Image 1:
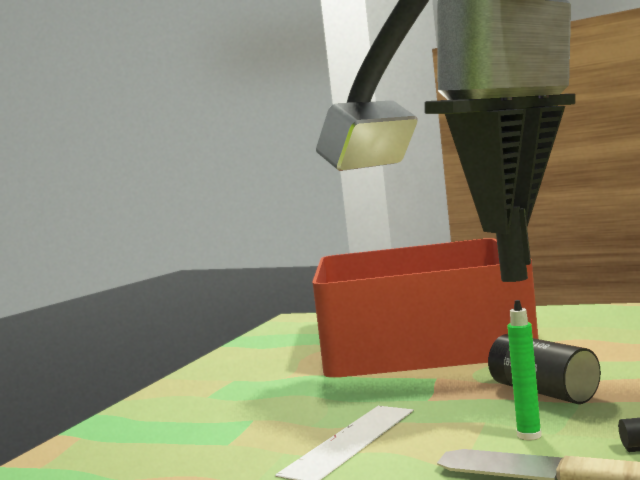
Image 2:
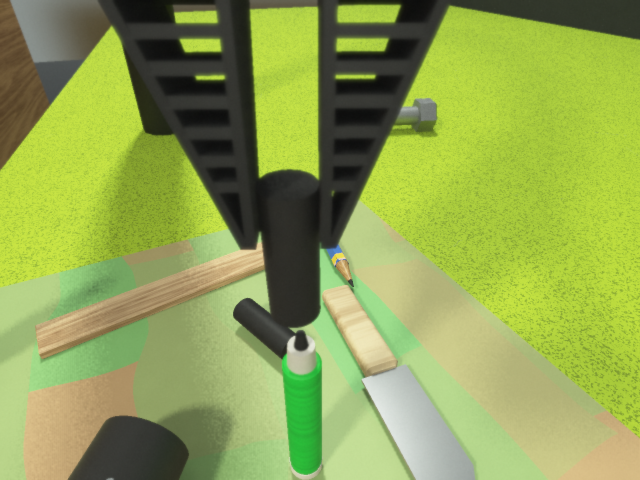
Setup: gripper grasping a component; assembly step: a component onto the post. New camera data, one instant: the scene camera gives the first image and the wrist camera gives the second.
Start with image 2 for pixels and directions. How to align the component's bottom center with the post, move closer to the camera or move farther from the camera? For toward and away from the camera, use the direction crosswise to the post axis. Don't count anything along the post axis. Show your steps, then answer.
Image 2: bottom at x=295, y=309, post at x=300, y=333
Image 1: bottom at x=514, y=279, post at x=517, y=300
Let g be the gap along the axis, d the offset away from image 2's camera, and s the offset to the right in image 2
s ≈ -1.1 mm
In image 2 it looks 6.4 mm out along the axis: 0.67 g + 0.74 d + 0.01 s = 6.4
In image 1 it looks 10.8 mm out along the axis: 0.98 g - 0.1 d - 0.18 s = 10.8
Solving: g = 10.7 mm, d = -1.0 mm
So: farther
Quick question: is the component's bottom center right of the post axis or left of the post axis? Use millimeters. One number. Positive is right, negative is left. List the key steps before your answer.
Bottom at x=295, y=309, post at x=300, y=333
Gap along the axis ≈ 10.8 mm
Pushed straight on, it lands at x=296, y=336
Its miss has a component of 4.0 px left
Scale that way ≈ 3.53 px/mm
Offset = 4.0 / 3.53 = 1.1 mm
So: -1.1
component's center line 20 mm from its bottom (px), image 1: x=510, y=242
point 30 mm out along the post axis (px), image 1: x=512, y=244
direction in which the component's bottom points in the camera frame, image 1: [0.13, 0.99, 0.07]
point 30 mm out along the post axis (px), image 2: x=297, y=248
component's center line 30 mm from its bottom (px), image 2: x=289, y=215
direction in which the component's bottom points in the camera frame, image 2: [0.02, 0.80, 0.60]
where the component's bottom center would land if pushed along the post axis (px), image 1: x=516, y=300
